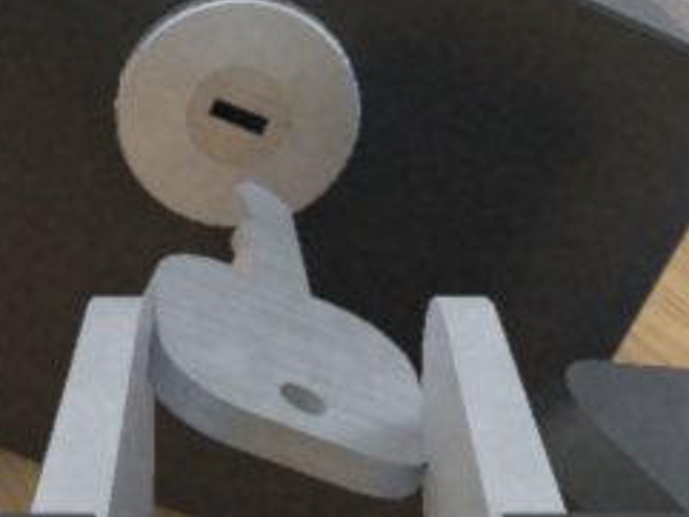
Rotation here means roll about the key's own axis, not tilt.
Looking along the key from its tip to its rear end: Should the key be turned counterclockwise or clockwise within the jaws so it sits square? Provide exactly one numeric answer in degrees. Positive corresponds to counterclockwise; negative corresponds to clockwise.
-25
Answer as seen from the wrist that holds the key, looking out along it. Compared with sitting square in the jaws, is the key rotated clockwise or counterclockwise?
clockwise
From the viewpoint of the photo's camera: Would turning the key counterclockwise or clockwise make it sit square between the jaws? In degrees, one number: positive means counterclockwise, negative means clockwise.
+25
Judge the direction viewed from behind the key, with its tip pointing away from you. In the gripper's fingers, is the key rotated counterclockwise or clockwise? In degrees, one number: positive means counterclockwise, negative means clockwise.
-25
